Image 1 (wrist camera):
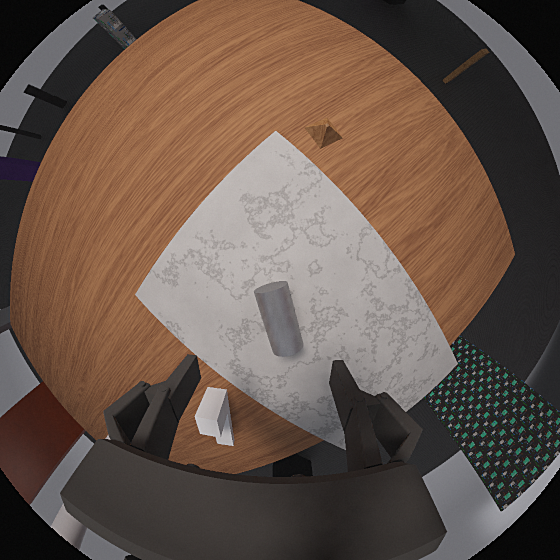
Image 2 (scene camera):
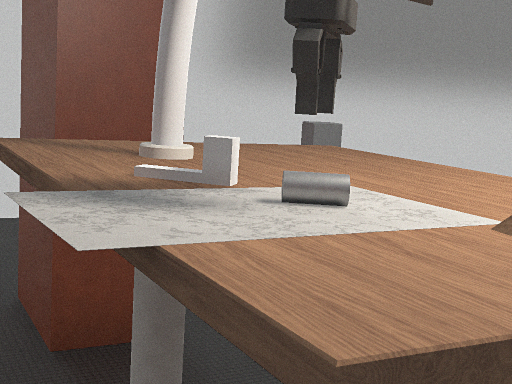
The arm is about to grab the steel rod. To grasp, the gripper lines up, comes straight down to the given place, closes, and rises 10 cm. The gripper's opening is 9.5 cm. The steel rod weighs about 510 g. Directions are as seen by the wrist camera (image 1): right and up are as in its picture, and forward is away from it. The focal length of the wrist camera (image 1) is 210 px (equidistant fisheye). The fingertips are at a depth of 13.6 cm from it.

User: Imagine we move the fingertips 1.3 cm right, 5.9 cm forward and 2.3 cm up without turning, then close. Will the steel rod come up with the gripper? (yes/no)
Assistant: no

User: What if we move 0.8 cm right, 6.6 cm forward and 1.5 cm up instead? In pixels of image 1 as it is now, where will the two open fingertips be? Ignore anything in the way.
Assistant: (229, 328) and (324, 330)

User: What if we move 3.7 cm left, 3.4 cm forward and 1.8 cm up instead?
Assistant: (174, 330) and (278, 337)

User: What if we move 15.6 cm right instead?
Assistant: (403, 361) and (474, 346)

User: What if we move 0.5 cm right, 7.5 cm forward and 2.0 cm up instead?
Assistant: (228, 321) and (319, 324)
